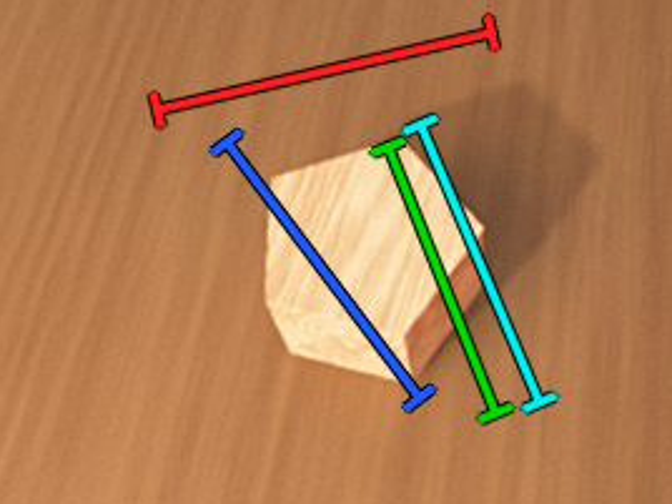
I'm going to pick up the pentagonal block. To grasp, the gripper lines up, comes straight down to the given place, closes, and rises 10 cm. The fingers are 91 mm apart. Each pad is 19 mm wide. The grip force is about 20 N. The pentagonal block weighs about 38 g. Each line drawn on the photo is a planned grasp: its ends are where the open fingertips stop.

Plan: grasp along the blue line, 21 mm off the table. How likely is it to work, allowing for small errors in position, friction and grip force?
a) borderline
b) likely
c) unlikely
b
